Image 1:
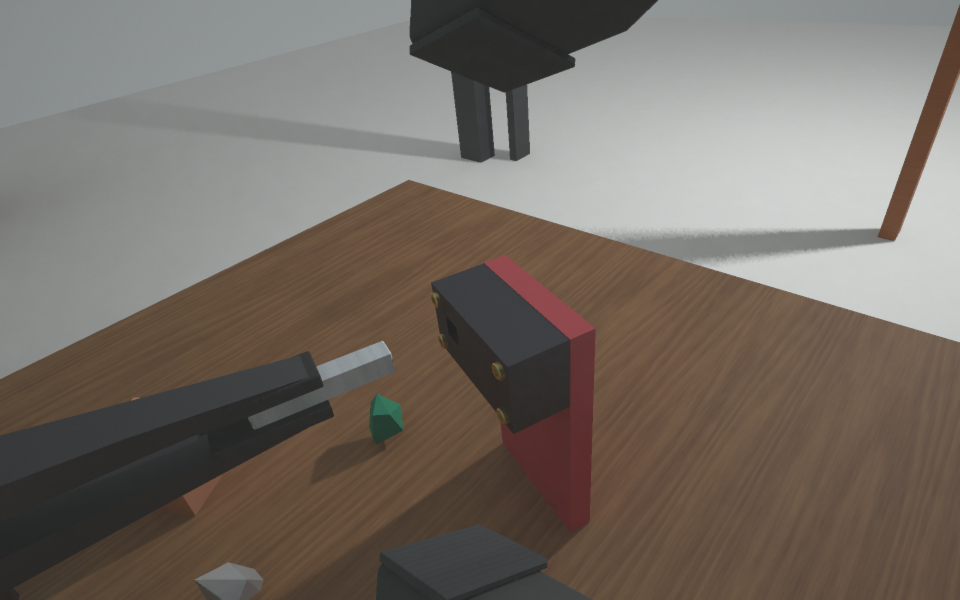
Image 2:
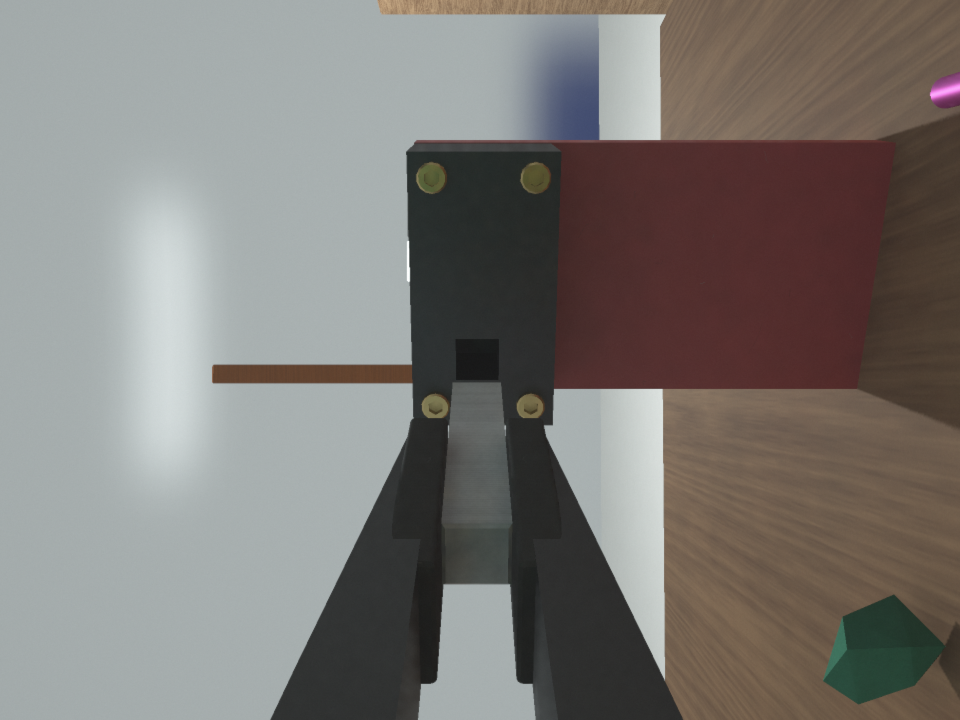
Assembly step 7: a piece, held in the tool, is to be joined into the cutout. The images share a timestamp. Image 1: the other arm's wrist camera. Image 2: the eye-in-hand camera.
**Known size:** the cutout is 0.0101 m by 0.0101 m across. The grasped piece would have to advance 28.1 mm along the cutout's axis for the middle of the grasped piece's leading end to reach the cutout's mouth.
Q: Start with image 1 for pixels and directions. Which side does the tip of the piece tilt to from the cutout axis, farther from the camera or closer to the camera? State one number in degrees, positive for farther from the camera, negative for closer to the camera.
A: 0

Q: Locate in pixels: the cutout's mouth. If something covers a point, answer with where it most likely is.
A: [452, 331]

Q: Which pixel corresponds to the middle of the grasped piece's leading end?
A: [389, 356]

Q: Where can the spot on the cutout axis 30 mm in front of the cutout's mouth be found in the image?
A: [385, 357]

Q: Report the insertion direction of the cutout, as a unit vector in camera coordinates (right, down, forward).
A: [0.88, -0.34, 0.34]

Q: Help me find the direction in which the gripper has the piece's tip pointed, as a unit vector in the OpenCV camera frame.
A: [0.88, -0.34, 0.34]

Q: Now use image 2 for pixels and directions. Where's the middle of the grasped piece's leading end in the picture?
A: [476, 403]

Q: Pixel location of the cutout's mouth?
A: [477, 359]

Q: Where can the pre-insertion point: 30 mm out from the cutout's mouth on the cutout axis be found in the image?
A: [477, 407]

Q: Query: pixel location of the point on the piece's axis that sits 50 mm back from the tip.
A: [476, 533]

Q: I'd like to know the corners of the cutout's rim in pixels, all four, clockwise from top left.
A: [455, 339], [499, 339], [498, 380], [456, 380]

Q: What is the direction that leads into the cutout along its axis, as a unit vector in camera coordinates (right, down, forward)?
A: [0.00, -0.32, 0.95]

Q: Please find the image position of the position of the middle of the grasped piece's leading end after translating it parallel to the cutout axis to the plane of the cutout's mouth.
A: [476, 359]

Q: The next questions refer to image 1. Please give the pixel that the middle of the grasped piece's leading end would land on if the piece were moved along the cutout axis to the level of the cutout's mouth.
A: [452, 330]
